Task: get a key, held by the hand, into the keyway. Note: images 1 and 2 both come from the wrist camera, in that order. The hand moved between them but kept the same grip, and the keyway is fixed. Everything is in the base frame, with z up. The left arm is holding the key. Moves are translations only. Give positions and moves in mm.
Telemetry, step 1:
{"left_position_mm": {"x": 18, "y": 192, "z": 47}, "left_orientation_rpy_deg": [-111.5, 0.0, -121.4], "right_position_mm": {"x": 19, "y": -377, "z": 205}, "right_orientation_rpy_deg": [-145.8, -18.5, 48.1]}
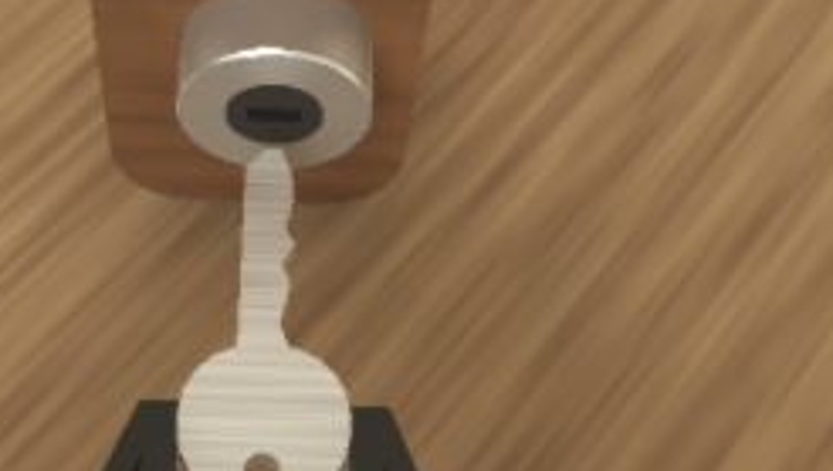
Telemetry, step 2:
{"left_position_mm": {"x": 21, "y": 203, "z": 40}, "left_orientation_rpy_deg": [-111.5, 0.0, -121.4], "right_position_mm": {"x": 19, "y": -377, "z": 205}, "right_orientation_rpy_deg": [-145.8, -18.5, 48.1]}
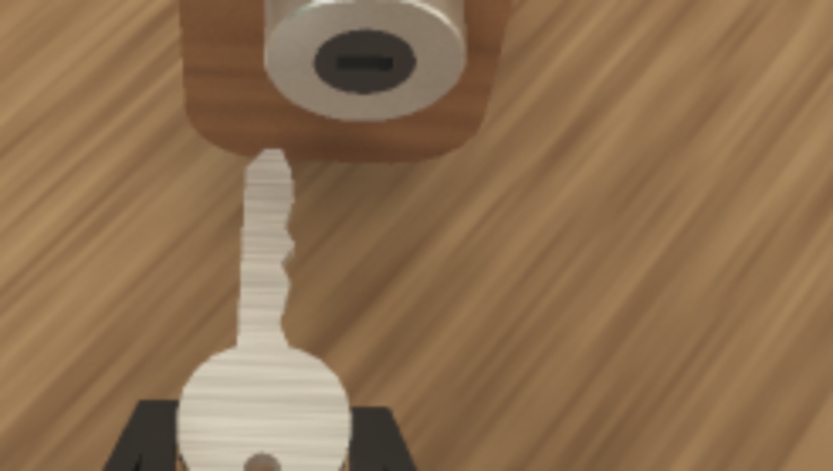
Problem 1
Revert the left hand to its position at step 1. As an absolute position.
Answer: {"x": 18, "y": 192, "z": 47}
